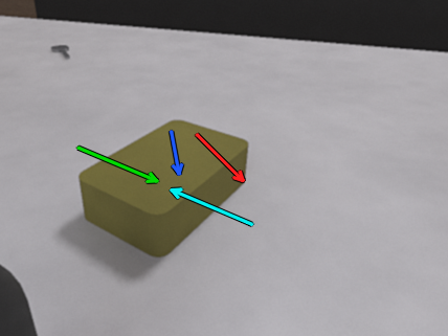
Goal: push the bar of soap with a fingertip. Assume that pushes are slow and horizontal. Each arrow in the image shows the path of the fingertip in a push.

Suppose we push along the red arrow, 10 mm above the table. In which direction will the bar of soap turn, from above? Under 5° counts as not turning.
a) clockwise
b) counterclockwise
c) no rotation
a
